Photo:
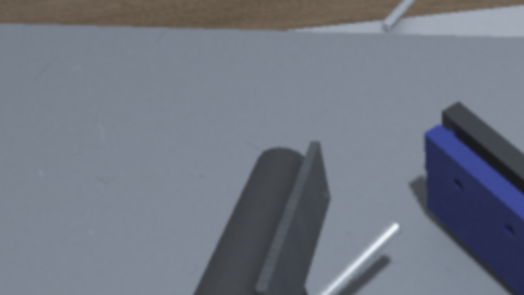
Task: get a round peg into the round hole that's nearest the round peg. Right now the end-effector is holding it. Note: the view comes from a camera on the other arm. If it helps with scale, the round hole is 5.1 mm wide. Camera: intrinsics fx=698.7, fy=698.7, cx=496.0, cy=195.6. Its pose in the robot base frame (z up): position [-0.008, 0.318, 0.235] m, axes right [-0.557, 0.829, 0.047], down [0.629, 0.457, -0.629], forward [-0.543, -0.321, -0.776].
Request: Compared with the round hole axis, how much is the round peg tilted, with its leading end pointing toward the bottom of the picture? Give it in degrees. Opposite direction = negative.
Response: -10
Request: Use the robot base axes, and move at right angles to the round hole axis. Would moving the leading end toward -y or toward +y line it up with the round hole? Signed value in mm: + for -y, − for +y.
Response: 0.0
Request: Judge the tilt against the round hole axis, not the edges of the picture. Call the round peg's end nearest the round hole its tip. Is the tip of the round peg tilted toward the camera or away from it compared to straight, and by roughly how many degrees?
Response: Toward the camera, 16°
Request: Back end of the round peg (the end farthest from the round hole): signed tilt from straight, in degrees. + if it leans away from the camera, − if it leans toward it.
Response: 16°
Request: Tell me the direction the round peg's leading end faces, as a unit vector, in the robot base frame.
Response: [-0.92, 0.21, 0.33]
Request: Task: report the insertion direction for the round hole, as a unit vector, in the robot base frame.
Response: [-0.97, 0.23, 0.00]
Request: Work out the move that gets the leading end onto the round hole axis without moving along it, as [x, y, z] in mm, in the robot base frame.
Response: [0.0, 0.0, -0.1]
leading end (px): (398, 225)
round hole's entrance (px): (458, 185)
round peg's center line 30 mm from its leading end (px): (333, 287)
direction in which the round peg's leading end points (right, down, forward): [0.70, -0.69, 0.18]
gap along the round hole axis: 27.5 mm
